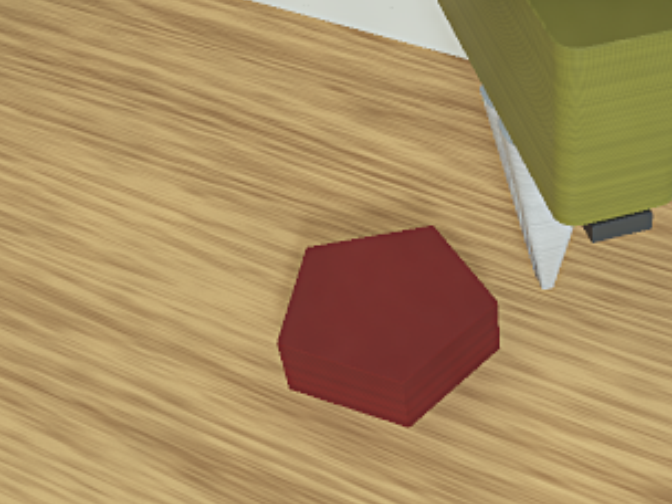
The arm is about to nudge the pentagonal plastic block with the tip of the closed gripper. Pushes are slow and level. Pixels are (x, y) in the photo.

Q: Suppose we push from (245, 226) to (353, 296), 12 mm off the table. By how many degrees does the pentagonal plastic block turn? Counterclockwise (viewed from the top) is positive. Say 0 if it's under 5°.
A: 0
